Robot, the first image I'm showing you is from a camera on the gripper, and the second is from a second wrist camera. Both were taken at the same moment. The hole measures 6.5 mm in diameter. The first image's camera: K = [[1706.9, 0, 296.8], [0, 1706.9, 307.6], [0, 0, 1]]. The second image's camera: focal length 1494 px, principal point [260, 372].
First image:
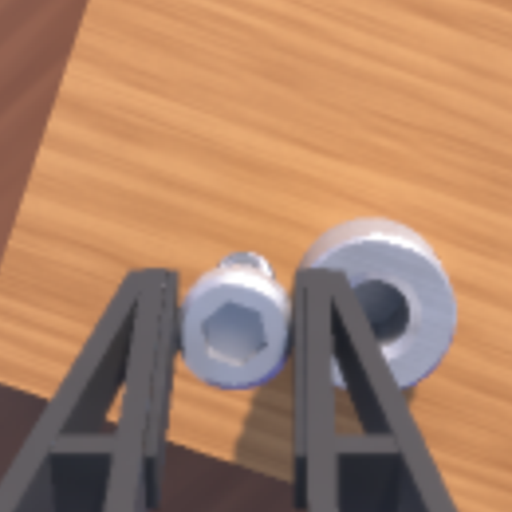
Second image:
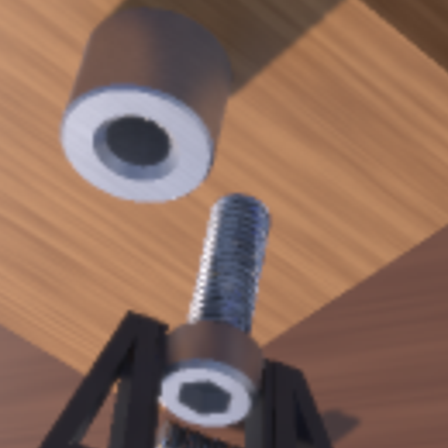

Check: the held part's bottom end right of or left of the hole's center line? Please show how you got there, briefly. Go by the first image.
Tip at [243, 282], hole at [375, 316]
Gap along the axis ≈ 0.2 mm
Pushed straight in, it lands at [243, 282]
Its miss has a component of 131.6 px left
Scale that way ≈ 10.98 px/mm
Offset = 131.6 / 10.98 = 12.0 mm
So: left

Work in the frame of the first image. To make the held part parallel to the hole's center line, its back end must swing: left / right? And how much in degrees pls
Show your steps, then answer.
Tip at [243, 282]
20 mm back along its center line: [235, 326]
If it were straight, that would be at [235, 326]
The difference has a component of 0.0 px left
At about 12.6 px/mm, that's 0.0 / 12.6 = 0.0 mm
Its back end leans asin(0.0 / 20) = 0° that way
So: 0°

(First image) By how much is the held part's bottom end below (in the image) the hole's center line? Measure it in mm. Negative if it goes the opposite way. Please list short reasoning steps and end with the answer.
Tip at [243, 282], hole at [375, 316]
Gap along the axis ≈ 0.2 mm
Pushed straight in, it lands at [243, 282]
Its miss has a component of 34.2 px up in the image
Scale that way ≈ 10.79 px/mm
Offset = 34.2 / 10.79 = 3.2 mm
So: -3.2
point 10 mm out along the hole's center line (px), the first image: [380, 339]
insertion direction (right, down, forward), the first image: [0.00, -0.19, 0.98]
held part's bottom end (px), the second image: [241, 213]
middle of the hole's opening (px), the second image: [136, 148]
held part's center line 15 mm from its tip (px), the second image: [218, 328]
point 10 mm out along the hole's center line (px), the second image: [115, 222]
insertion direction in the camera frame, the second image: [0.13, -0.77, 0.62]
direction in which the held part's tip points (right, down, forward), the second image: [0.13, -0.77, 0.62]
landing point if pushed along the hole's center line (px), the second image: [241, 212]

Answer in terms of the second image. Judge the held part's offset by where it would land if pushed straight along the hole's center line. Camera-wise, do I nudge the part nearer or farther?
nearer

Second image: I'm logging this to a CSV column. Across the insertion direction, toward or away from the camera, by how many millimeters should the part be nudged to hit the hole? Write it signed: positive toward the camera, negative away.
5.0

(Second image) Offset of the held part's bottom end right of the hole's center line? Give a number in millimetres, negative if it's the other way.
11.3

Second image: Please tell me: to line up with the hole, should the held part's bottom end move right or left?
left
